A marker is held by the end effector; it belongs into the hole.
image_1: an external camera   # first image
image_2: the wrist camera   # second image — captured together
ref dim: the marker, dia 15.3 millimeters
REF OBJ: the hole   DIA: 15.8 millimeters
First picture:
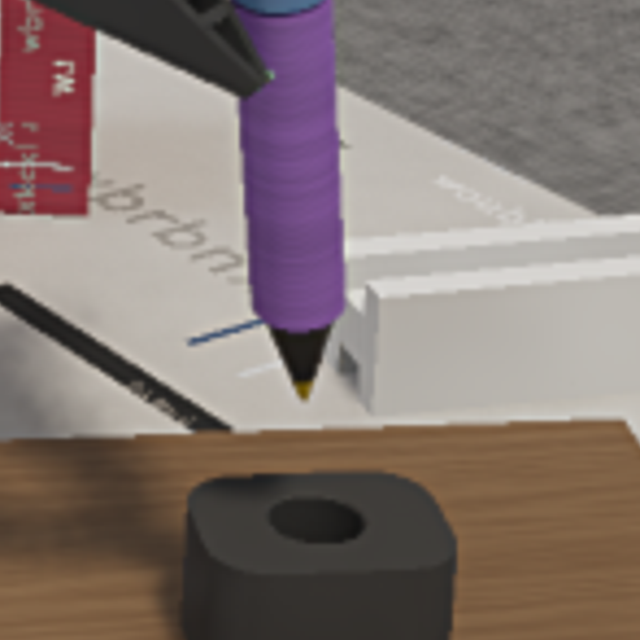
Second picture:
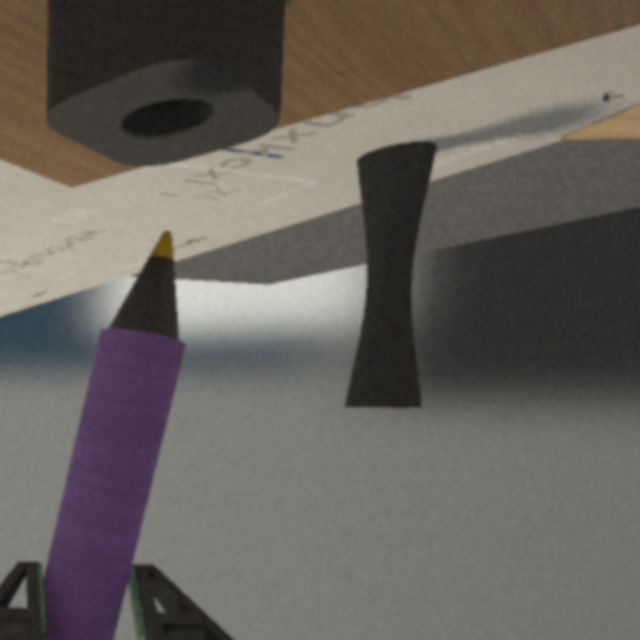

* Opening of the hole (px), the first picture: (315, 518)
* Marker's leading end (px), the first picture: (304, 398)
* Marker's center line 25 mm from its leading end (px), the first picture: (296, 271)
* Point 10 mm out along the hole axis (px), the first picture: (319, 463)
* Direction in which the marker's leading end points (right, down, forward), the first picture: [0.12, 0.89, 0.44]
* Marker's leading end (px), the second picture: (167, 232)
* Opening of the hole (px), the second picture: (166, 120)
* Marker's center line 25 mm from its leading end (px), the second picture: (135, 369)
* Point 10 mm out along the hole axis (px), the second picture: (165, 177)
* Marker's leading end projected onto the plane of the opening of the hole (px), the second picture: (170, 112)
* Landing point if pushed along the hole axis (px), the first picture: (297, 512)
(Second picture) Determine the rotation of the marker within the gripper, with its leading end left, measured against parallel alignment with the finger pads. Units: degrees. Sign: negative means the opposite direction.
-12.1
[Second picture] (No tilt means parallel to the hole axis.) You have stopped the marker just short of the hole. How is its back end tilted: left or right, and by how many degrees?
Left, 11.6°
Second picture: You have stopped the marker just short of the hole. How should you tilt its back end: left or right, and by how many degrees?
Right, 11.6°
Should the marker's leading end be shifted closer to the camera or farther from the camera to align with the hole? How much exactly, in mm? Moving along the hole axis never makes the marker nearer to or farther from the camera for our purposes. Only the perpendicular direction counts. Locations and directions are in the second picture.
3 mm farther
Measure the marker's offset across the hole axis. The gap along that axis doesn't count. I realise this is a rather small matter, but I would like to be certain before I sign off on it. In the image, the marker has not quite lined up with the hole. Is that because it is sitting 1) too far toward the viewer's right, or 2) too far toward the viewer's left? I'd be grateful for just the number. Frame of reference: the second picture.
1
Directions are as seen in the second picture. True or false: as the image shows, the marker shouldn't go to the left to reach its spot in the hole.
False
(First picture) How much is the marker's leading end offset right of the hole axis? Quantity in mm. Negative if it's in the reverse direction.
-3
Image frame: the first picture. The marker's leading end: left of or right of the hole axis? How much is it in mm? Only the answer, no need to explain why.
3 mm left
